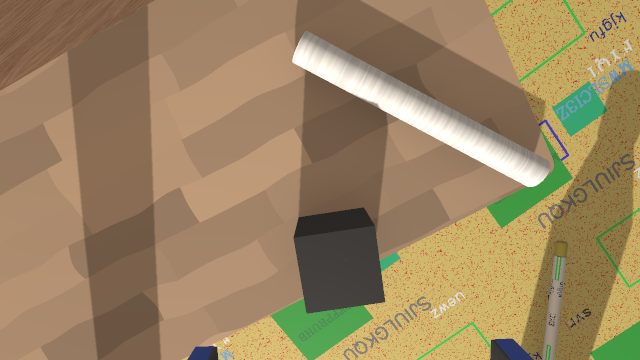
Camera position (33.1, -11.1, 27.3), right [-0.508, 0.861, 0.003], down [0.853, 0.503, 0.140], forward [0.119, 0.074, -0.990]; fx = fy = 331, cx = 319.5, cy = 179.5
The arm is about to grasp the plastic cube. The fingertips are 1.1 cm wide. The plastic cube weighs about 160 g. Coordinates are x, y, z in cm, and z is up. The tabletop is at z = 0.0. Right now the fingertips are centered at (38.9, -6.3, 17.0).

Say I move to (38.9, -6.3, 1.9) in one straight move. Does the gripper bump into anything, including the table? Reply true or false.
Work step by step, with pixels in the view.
Path of the gripper's tip: (354, 357) to (334, 229)
Height above the table: 17.0 cm to 1.9 cm
Nothing is in the way.
Answer: false
